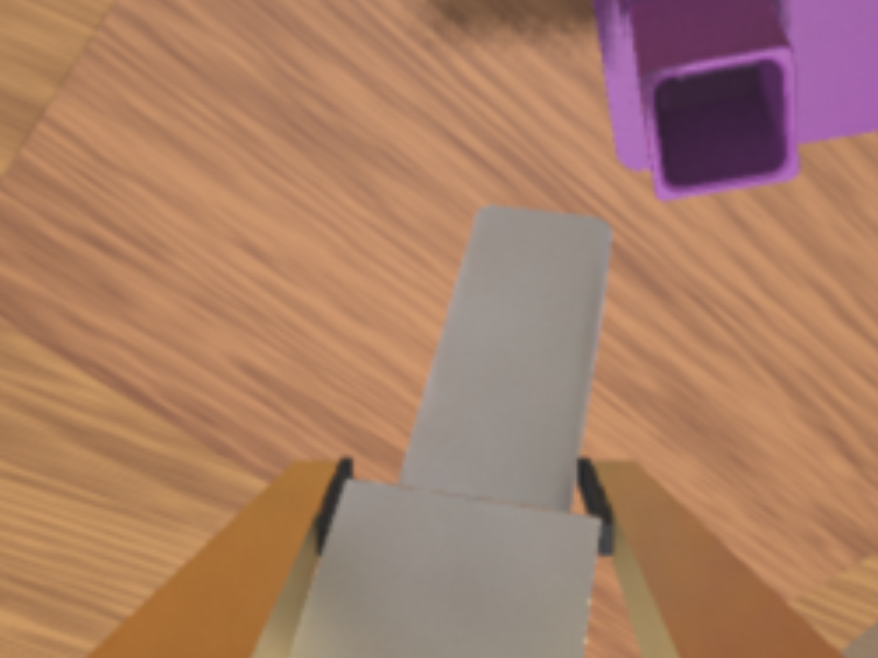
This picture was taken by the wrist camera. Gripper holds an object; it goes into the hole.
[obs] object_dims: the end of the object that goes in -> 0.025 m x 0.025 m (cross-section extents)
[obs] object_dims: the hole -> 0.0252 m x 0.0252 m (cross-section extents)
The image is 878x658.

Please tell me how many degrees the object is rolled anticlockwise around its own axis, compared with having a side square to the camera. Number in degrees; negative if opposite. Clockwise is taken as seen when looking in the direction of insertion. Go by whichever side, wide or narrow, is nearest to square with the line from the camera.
7
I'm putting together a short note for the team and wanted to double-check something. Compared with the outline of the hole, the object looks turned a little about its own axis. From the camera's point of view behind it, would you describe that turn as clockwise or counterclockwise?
Clockwise
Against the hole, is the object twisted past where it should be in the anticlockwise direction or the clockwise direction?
clockwise
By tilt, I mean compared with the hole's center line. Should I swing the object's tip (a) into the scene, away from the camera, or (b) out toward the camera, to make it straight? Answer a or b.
a
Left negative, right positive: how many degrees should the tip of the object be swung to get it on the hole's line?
-10°
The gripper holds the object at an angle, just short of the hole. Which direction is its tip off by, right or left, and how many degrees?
Right, 10 degrees
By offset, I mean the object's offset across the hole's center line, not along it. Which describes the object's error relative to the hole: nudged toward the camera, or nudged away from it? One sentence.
It's nudged away from the camera.
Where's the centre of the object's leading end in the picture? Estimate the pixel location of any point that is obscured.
(542, 258)
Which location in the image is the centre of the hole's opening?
(721, 128)
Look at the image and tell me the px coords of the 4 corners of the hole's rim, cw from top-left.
(651, 81), (783, 57), (788, 172), (665, 192)
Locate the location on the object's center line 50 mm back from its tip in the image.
(493, 478)
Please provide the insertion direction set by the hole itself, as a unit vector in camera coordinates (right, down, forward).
[0.07, -0.61, 0.79]
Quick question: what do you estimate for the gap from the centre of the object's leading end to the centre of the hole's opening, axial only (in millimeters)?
31.0 mm
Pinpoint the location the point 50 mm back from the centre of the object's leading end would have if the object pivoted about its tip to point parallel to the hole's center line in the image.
(539, 440)
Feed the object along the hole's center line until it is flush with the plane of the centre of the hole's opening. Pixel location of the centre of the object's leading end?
(543, 178)
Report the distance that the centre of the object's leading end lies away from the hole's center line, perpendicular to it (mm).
37.6 mm
